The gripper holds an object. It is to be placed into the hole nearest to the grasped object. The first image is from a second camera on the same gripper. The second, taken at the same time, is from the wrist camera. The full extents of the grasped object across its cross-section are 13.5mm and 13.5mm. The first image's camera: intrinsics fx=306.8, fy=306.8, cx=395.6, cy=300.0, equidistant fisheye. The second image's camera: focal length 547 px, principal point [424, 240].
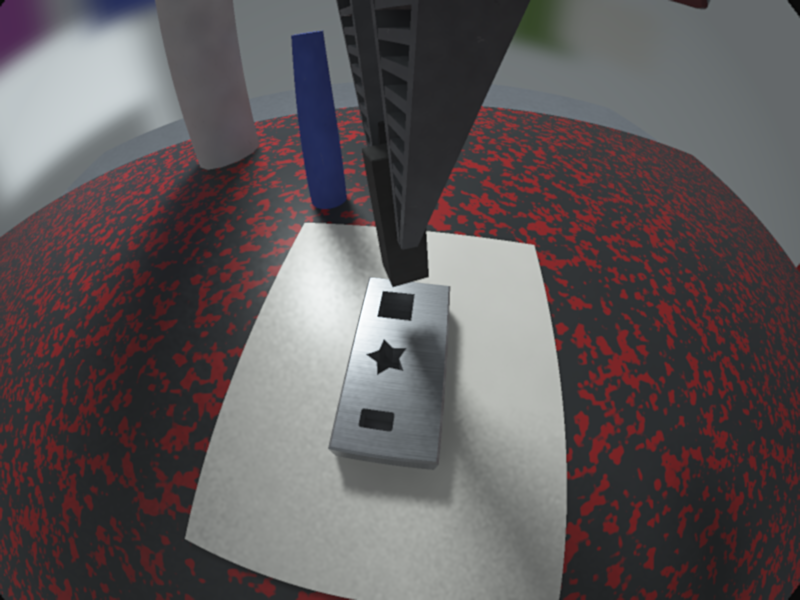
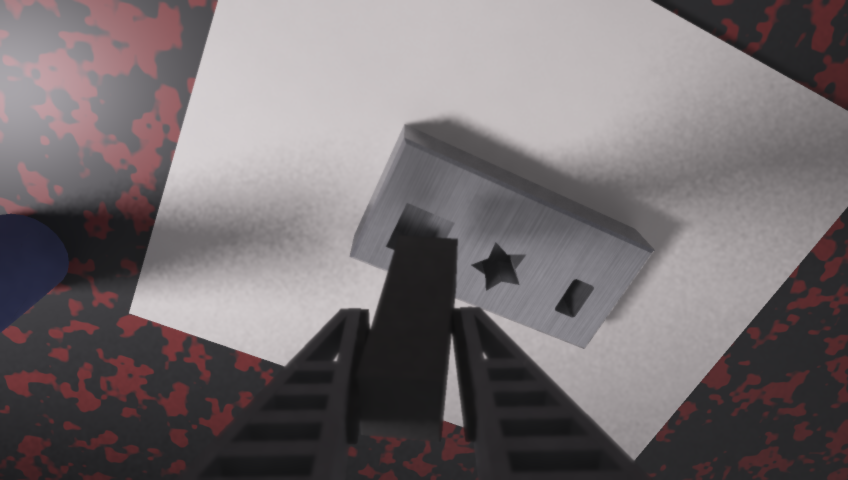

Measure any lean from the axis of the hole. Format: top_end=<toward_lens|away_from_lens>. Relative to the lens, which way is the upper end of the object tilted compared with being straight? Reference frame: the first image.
top_end=away_from_lens
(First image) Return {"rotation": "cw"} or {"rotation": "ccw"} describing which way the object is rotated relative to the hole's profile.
{"rotation": "ccw"}
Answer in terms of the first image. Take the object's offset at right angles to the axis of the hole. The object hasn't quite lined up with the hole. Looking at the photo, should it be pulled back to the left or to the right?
It should be pulled back to the left.
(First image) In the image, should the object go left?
Yes
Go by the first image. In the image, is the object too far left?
No
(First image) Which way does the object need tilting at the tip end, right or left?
Left
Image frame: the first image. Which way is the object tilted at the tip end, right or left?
Right
